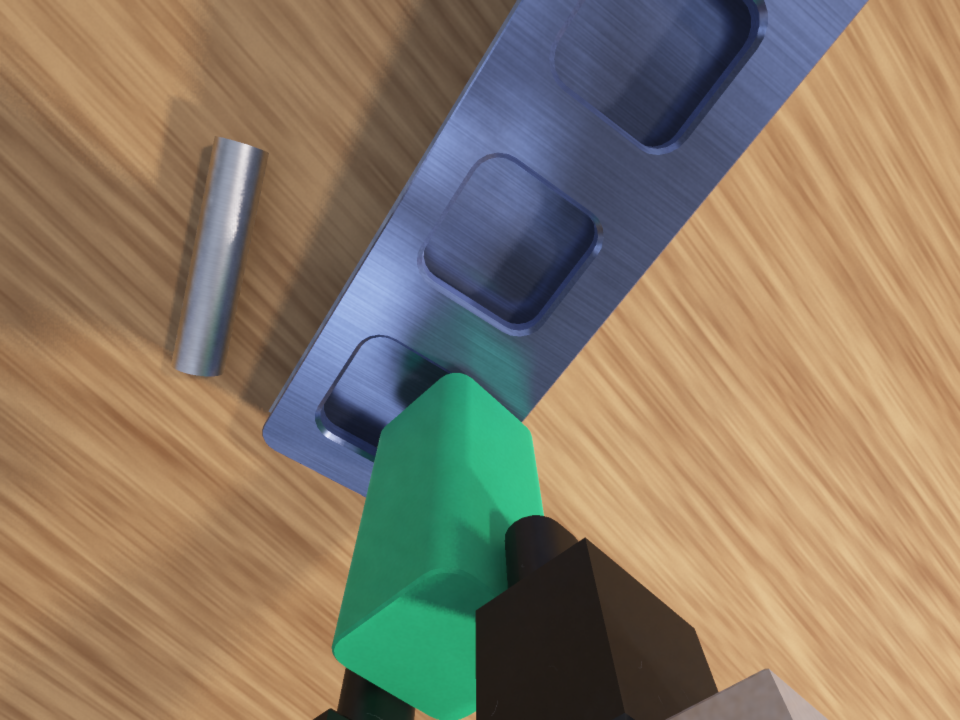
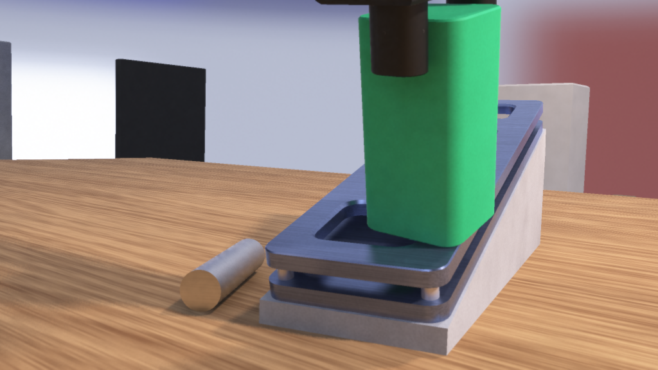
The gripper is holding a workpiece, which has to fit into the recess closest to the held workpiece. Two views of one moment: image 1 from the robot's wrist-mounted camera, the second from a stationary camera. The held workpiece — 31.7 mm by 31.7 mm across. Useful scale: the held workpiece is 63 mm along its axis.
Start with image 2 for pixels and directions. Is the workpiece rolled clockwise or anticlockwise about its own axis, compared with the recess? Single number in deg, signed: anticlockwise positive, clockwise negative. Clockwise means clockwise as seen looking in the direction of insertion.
-12.0

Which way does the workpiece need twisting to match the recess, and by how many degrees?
Counterclockwise, 12.0°

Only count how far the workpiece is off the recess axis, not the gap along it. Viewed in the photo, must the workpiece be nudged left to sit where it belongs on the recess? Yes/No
Yes

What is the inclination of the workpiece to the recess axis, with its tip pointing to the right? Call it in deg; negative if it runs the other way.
-1.4

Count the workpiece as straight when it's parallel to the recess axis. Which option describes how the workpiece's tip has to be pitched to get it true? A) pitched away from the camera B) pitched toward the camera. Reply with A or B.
B

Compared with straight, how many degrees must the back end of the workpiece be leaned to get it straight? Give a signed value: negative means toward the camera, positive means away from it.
+2.7°

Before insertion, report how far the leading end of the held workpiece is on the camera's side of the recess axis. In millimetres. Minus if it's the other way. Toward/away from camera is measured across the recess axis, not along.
3

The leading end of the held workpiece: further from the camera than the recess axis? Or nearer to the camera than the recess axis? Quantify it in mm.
3 mm nearer

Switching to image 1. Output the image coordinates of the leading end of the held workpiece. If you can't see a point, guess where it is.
(456, 437)

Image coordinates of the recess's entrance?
(395, 410)

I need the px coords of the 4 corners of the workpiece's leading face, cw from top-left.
(374, 437), (456, 366), (537, 438), (456, 500)

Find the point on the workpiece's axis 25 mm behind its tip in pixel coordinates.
(453, 502)

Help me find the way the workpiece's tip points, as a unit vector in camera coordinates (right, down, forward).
[-0.01, -0.47, 0.88]

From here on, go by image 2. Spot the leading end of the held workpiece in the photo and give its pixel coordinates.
(431, 219)

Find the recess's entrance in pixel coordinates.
(376, 221)

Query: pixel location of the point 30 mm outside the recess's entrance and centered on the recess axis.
(370, 130)

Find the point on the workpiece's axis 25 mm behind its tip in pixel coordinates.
(430, 142)

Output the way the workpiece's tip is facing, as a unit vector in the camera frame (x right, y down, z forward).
[0.06, 0.93, 0.37]

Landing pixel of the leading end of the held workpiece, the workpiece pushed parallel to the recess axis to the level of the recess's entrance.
(431, 222)

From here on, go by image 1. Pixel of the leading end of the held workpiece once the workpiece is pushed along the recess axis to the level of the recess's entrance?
(456, 435)

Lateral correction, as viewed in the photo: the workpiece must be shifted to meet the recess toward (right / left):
Left
